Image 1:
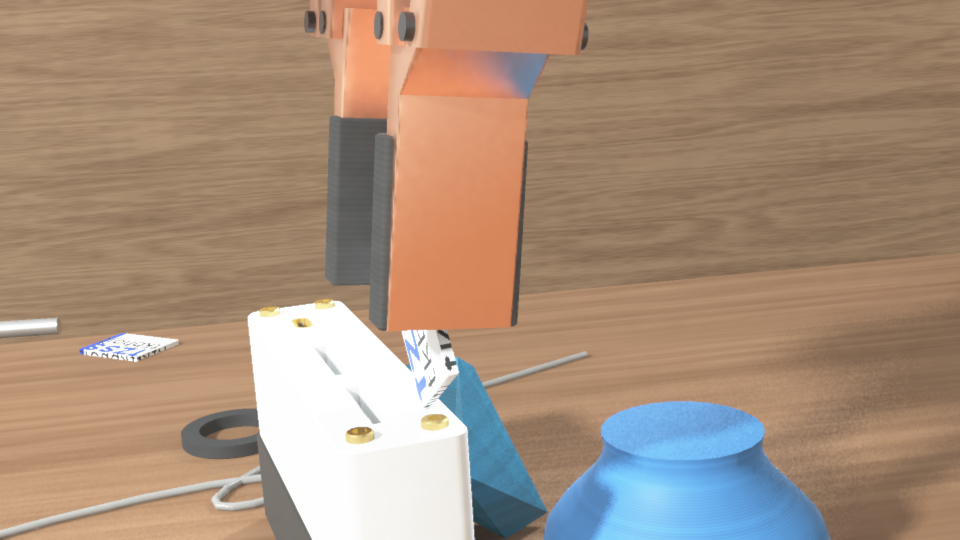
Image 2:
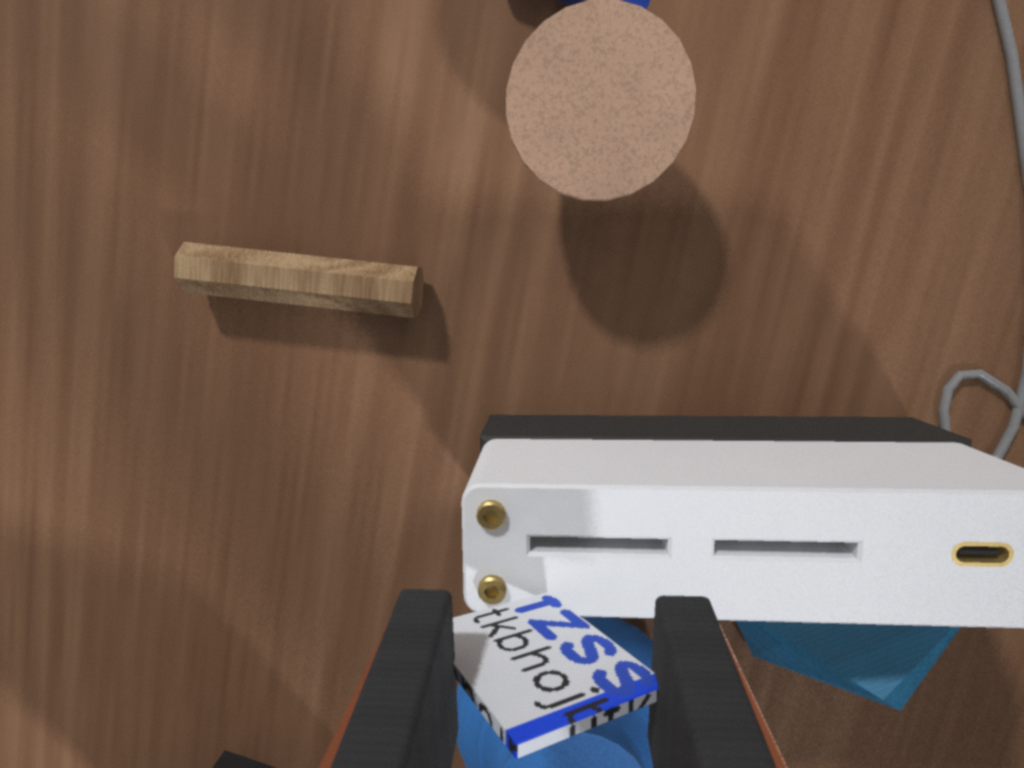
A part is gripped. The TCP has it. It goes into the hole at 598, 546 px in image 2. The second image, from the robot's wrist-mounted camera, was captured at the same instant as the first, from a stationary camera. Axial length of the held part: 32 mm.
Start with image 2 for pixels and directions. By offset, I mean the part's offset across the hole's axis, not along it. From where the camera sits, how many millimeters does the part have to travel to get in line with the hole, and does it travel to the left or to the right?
19.1 mm, to the right
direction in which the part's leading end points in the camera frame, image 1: [0.26, 0.92, -0.28]
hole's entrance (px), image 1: [366, 402]
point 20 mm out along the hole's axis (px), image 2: [608, 603]
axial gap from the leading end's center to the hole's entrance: 0.0064 m
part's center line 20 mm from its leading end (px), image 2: [549, 671]
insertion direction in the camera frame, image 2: [0.07, -0.16, 0.98]
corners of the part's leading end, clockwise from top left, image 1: [447, 376], [459, 373], [431, 406], [421, 408]
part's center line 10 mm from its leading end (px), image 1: [426, 341]
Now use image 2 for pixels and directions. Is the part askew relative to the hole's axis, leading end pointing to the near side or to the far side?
far side
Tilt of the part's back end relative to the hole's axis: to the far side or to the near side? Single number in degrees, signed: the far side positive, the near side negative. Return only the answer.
-3
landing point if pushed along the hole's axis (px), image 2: [492, 594]
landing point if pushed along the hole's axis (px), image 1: [441, 424]
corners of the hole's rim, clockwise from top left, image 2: [529, 537], [668, 540], [667, 555], [529, 553]
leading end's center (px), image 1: [439, 392]
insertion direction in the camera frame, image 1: [0.06, 0.97, 0.23]
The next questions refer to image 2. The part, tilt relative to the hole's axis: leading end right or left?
left
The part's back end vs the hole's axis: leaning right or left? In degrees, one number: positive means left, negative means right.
-32
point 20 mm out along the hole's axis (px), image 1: [357, 305]
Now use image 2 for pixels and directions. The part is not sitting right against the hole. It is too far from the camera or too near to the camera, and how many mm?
Too far from the camera, by 10.3 mm.
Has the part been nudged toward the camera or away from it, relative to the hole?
Away from it
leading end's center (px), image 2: [489, 613]
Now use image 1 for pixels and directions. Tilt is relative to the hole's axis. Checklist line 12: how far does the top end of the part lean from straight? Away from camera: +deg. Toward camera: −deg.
31°
